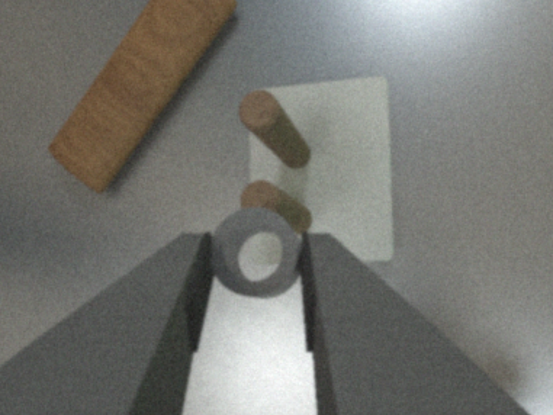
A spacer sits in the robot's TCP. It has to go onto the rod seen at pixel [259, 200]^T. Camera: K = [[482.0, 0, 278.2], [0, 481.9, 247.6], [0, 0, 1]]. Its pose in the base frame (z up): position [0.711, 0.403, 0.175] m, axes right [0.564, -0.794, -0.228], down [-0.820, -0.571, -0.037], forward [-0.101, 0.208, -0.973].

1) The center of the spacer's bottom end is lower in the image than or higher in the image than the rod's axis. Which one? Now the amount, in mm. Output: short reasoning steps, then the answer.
Leading end at (264, 258), rod at (259, 200)
Gap along the axis ≈ 15.5 mm
Pushed straight on, it lands at (280, 259)
Its miss has a component of 59.4 px toward the bottom of the picture
Scale that way ≈ 4.02 px/mm
Offset = 59.4 / 4.02 = 14.8 mm
So: lower, 14.8 mm
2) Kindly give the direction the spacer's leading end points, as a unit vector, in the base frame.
[-0.12, 0.00, -0.99]
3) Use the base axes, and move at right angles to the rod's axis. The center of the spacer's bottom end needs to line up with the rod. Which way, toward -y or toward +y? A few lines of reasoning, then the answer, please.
Move to the right ≈ -5.5 mm, along [0.58, -0.82, 0.00]
Move toward the bottom of the picture ≈ -14.8 mm, along [-0.82, -0.58, 0.00]
y: -5.5 × -0.82 + -14.8 × -0.58 = 13.1 mm
So: +y
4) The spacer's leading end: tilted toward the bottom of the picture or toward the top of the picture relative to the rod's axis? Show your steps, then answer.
Leading end at (264, 258)
10 mm back along its center line: (254, 252)
If it were straight, that would be at (251, 257)
The difference has a component of 4.9 px toward the top of the picture
At about 5.13 px/mm, that's 4.9 / 5.13 = 1.0 mm
Its rear end leans asin(1.0 / 10) = 6° that way, so its leading end points toward the bottom of the picture
So: down
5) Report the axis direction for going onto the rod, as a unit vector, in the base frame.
[0.00, 0.00, -1.00]
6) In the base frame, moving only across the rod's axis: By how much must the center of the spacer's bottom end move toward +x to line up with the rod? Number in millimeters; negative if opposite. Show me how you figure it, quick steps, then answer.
Move to the right ≈ -5.5 mm, along [0.58, -0.82, 0.00]
Move toward the bottom of the picture ≈ -14.8 mm, along [-0.82, -0.58, 0.00]
x: -5.5 × 0.58 + -14.8 × -0.82 = 8.9 mm
So: 8.9
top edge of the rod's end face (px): (259, 183)
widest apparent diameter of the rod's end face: 34 px
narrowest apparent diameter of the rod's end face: 32 px
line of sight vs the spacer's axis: 13°
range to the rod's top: 12.1 cm
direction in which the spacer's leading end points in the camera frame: [0.16, 0.13, 0.98]
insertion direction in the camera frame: [0.23, 0.04, 0.97]
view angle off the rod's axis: 17°
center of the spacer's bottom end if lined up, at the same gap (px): (240, 191)
